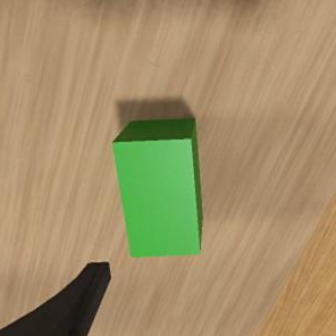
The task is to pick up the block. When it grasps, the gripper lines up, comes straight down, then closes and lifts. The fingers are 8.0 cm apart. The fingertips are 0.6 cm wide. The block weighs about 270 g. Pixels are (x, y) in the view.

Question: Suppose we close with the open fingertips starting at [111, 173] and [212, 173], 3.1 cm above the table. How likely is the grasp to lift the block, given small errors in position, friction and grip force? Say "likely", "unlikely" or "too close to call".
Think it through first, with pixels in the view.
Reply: Way in: clear.
The fingers overlap it by 2.7 cm from their tips.
Width at the pads: 5.4 cm
Once gripped, the pads press on it head-on.
Weight: about 270 g
Center of mass: [164, 185], 1.2 cm horizontally from the middle of where it's gripped
The pads can hold that.
Answer: likely
